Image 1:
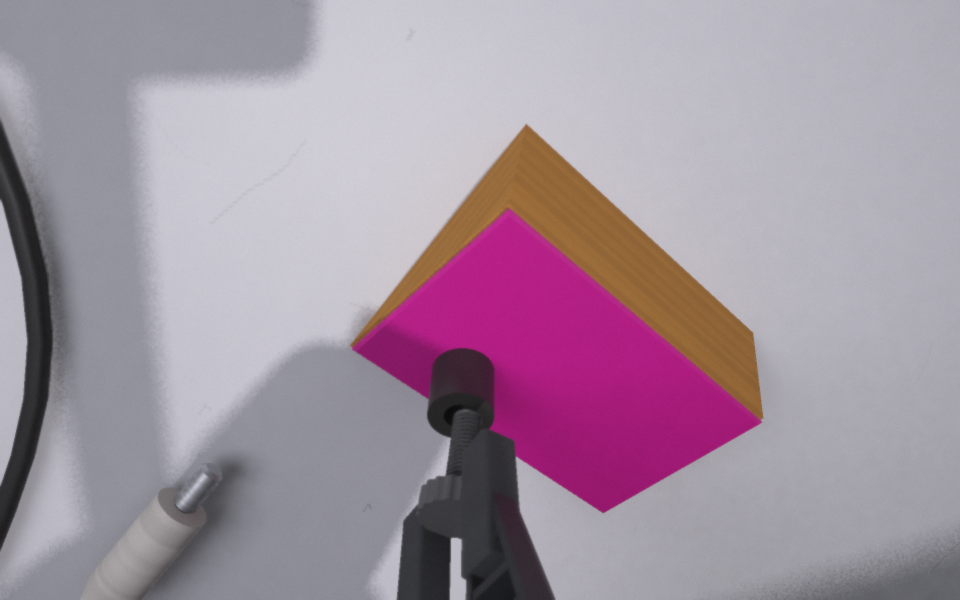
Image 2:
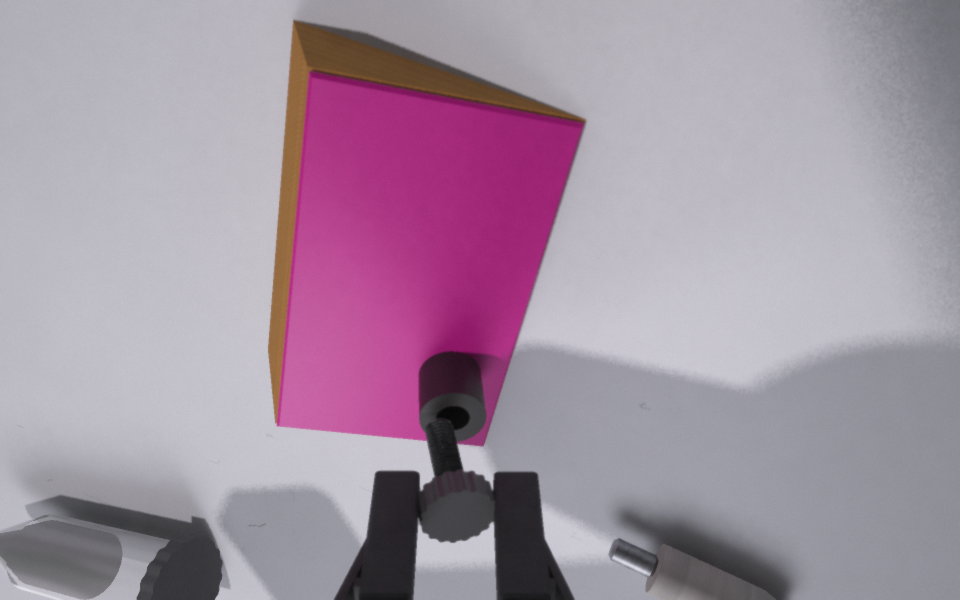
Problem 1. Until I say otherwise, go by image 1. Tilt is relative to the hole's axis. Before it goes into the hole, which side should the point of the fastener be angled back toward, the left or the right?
It should be angled back toward the left.
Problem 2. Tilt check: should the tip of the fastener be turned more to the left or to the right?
left
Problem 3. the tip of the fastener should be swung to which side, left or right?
left
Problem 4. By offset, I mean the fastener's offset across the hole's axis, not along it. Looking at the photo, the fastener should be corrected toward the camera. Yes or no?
No
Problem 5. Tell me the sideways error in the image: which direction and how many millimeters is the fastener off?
Right, 1.5 mm
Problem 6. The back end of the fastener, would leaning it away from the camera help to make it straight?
No
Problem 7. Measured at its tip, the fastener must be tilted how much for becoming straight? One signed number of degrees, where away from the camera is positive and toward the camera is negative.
+6°
